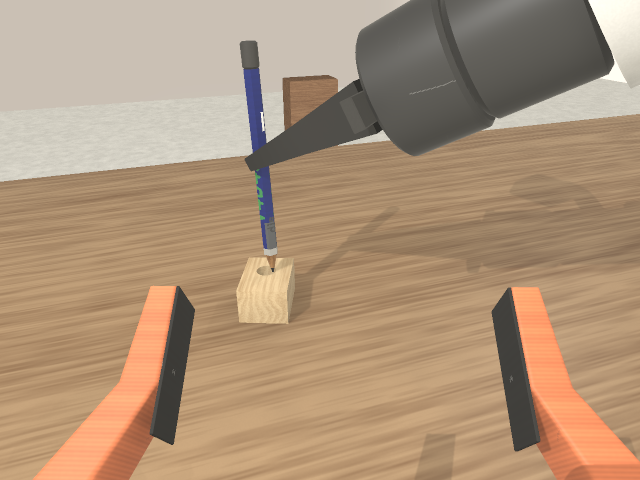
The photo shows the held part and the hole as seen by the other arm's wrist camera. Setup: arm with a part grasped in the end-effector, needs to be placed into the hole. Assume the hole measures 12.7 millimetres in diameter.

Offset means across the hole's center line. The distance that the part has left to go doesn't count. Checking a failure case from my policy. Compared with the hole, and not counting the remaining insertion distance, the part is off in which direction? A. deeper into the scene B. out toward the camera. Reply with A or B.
B

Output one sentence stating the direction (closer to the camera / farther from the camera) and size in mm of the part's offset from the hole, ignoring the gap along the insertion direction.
The part is 2.6 mm closer to the camera.

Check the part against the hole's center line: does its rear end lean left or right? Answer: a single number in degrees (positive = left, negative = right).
2

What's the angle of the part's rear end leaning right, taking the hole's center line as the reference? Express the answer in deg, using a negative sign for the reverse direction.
-2
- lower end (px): (273, 271)
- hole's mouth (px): (266, 270)
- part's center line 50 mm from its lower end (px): (265, 199)
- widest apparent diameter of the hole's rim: 19 px
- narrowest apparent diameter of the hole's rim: 10 px
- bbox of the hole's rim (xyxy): [256, 265, 276, 275]
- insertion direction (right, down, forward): [0.01, 0.90, 0.43]
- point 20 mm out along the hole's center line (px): (264, 243)
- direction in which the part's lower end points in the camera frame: [0.06, 0.91, 0.41]

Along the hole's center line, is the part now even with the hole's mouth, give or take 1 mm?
yes
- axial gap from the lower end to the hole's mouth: 0.2 mm
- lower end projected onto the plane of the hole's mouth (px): (273, 272)
